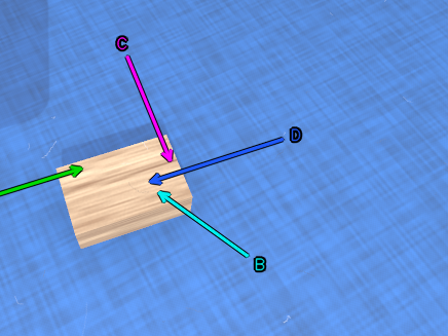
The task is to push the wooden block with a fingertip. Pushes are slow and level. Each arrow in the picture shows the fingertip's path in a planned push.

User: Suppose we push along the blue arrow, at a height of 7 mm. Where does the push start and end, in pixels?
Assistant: From (282, 139) to (151, 181)

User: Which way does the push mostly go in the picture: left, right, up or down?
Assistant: left

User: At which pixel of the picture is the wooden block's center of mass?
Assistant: (124, 190)

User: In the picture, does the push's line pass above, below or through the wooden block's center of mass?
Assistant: Through it

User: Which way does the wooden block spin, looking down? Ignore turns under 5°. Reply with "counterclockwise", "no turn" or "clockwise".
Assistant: no turn
